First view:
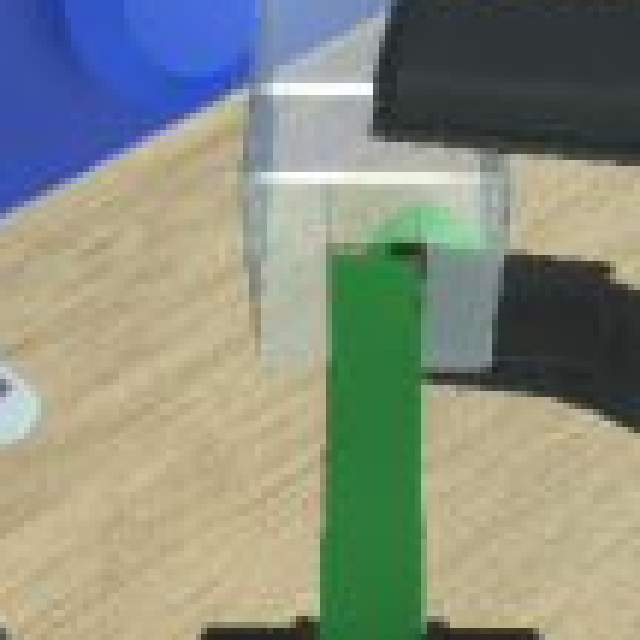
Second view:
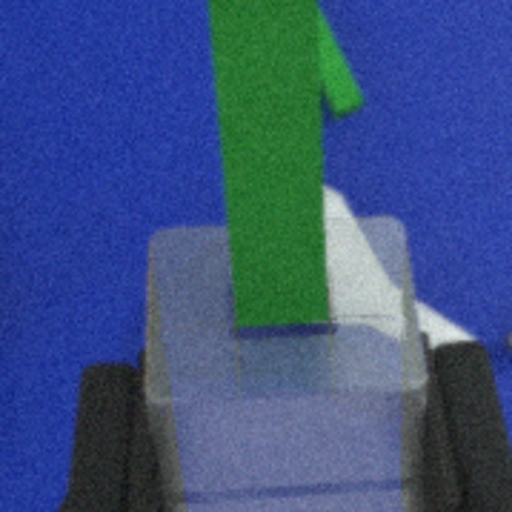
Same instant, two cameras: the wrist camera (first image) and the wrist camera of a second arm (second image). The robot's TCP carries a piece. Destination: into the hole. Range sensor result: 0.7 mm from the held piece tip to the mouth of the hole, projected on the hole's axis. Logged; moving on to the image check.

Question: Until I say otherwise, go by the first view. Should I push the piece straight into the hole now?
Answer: Yes. It's lined up and straight, so push it straight in.
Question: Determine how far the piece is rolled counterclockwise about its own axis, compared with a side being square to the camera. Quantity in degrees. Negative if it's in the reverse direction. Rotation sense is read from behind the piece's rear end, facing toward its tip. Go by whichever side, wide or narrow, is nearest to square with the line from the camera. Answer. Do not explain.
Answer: 0
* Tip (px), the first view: [374, 289]
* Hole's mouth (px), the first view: [374, 283]
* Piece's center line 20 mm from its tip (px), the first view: [372, 470]
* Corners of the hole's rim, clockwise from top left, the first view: [327, 247], [421, 247], [418, 318], [329, 317]
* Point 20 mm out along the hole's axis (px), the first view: [372, 463]
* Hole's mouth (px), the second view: [281, 301]
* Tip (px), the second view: [280, 294]
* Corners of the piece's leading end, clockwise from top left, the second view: [234, 268], [323, 263], [328, 321], [236, 327]
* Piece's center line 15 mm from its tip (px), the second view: [271, 140]
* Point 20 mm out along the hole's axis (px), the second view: [268, 91]
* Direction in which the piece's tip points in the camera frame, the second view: [0.01, 0.69, 0.72]
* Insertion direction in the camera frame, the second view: [0.01, 0.69, 0.72]
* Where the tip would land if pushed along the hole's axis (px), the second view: [281, 301]
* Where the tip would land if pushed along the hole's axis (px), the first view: [374, 283]
